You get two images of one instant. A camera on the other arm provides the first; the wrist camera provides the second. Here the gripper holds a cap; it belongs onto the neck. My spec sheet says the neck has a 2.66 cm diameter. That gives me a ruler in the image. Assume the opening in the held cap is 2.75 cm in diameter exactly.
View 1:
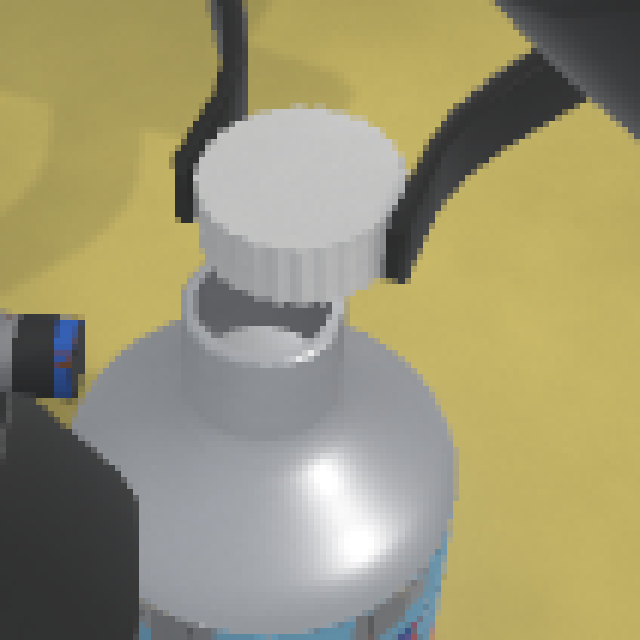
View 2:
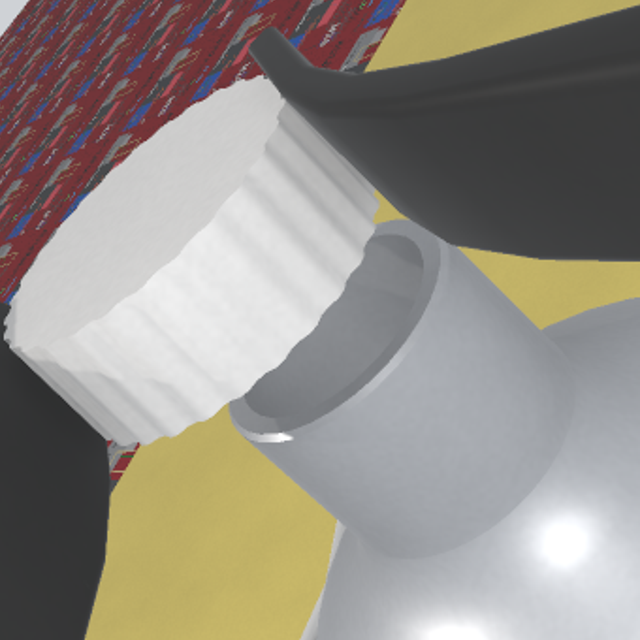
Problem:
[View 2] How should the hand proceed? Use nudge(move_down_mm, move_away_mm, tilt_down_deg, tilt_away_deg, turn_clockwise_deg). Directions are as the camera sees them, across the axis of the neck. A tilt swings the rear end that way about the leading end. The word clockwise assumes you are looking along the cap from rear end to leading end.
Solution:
nudge(-4.7, 6.0, 3, -2, 0)
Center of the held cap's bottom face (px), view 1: [301, 229]
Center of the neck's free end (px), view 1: [263, 302]
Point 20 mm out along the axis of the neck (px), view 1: [265, 210]
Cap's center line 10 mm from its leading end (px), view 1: [299, 183]
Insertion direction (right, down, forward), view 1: [0.04, 0.74, 0.67]
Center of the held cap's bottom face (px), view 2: [229, 301]
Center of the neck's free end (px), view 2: [329, 323]
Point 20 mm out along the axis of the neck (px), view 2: [180, 184]
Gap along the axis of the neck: 11 mm
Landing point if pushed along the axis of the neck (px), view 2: [316, 381]
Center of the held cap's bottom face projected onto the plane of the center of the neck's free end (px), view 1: [298, 280]

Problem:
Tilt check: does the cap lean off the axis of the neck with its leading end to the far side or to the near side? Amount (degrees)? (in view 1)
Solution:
Far side, 1°
